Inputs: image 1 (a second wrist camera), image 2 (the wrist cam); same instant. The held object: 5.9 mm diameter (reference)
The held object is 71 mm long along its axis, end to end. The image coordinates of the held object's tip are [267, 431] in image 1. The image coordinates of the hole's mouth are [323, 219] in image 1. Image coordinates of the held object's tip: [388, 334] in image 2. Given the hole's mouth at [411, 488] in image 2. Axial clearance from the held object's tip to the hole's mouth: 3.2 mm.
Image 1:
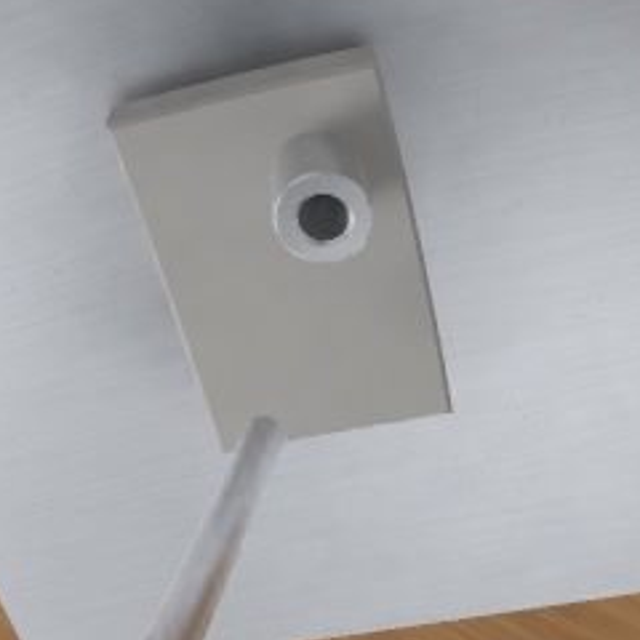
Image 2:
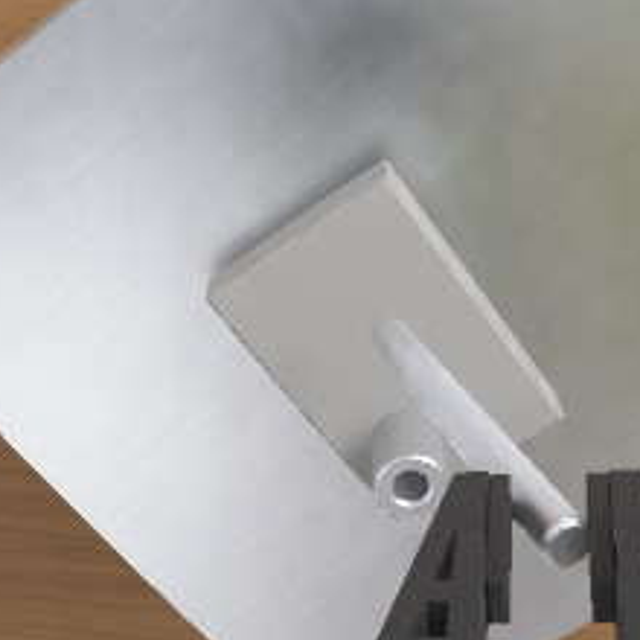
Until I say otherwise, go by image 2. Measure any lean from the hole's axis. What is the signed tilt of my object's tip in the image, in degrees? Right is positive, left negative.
-13°
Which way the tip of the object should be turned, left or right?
It should be turned to the right.
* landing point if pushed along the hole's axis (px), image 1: [267, 418]
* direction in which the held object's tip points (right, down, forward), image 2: [-0.39, -0.40, 0.83]
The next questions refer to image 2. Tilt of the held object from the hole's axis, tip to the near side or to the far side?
far side
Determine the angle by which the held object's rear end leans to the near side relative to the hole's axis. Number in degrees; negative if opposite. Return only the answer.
6
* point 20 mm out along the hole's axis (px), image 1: [333, 290]
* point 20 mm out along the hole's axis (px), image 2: [420, 558]
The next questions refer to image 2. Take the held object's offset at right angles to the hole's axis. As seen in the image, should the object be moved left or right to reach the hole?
Right
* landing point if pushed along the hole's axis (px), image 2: [387, 325]
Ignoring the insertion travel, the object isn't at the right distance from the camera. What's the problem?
It's too close to the camera.
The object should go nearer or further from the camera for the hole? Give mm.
Further, 31 mm.
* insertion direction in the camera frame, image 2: [-0.17, -0.52, 0.84]
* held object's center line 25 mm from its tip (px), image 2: [436, 391]
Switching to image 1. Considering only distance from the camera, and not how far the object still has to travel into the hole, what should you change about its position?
Move it closer to the camera
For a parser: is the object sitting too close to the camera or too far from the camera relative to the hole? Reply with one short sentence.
It is too far from the camera.
